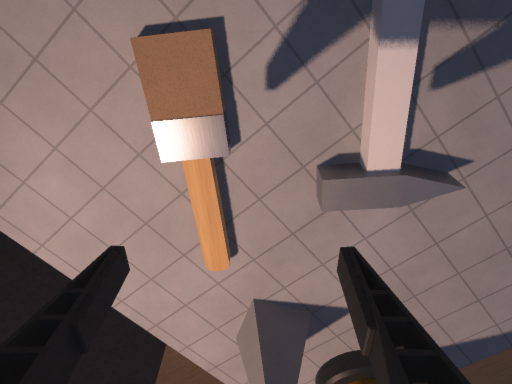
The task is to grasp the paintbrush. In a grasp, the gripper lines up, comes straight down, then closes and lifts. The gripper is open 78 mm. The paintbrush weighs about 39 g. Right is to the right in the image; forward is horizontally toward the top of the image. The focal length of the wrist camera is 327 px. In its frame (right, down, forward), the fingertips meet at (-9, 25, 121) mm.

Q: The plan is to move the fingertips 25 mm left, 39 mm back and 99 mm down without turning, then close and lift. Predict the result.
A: It's held firmly, and lifts cleanly.

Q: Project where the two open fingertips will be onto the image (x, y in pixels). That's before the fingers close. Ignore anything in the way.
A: (153, 209) and (265, 209)

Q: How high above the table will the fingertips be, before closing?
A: 7 mm
